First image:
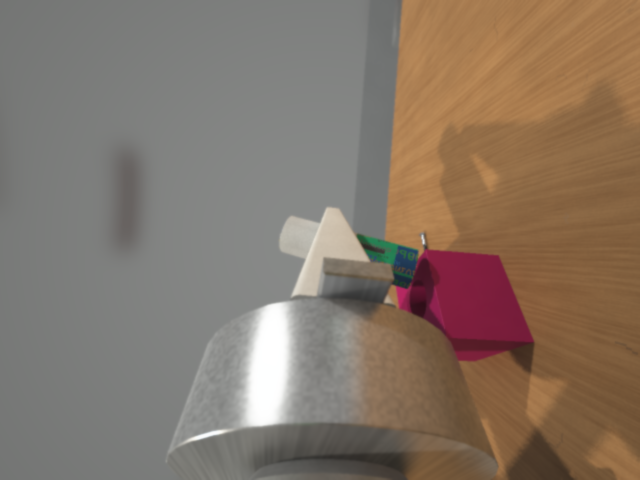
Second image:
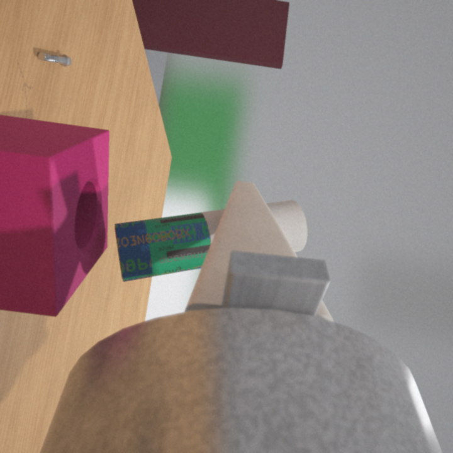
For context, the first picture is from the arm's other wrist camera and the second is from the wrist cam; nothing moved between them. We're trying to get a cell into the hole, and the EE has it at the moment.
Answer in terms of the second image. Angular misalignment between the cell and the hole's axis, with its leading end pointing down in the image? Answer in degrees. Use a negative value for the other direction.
16
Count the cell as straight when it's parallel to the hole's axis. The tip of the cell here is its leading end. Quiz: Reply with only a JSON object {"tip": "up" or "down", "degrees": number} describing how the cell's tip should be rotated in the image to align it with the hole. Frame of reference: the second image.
{"tip": "up", "degrees": 16}
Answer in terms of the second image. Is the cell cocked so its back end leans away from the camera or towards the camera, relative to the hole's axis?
Away
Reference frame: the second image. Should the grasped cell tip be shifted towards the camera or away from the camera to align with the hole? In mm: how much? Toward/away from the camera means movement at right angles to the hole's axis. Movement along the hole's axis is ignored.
15.4 mm towards
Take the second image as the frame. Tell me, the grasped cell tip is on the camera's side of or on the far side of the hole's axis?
Far side
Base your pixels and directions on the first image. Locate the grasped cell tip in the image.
x=413, y=269
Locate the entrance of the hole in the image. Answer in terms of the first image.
x=415, y=299
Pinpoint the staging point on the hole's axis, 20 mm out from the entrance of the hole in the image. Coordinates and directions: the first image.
x=379, y=297
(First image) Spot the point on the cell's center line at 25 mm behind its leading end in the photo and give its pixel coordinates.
x=364, y=255
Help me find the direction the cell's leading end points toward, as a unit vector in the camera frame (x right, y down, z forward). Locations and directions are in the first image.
[0.94, 0.26, -0.23]
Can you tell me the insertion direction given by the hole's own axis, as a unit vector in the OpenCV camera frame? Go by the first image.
[0.99, 0.08, 0.09]
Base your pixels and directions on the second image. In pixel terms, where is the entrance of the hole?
x=89, y=215
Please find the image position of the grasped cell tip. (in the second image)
x=118, y=252
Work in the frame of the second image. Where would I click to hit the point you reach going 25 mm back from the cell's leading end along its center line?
x=186, y=242
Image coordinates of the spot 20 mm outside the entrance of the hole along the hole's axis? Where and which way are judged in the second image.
x=152, y=224
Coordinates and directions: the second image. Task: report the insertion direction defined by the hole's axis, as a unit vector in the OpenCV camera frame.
[-0.99, -0.13, -0.03]
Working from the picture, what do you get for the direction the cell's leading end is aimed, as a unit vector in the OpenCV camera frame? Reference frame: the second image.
[-0.95, 0.14, -0.27]
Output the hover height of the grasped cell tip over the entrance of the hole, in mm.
7.0
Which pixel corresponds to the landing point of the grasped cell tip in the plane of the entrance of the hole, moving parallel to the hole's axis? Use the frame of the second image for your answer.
x=98, y=250
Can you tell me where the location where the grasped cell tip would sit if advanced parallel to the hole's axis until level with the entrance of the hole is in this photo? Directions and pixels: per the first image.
x=426, y=270
